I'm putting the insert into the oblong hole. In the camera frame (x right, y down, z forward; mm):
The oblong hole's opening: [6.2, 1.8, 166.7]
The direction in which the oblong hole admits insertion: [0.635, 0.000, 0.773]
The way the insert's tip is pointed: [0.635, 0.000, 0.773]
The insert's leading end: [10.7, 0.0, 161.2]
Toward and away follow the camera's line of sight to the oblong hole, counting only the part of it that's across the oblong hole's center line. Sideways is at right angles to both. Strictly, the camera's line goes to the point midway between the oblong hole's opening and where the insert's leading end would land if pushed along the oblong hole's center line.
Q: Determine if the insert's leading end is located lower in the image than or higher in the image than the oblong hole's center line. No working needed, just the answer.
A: higher
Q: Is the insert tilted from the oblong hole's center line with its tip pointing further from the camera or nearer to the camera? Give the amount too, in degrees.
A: 0°
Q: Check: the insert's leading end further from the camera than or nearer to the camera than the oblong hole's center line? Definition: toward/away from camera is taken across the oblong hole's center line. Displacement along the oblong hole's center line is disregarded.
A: nearer
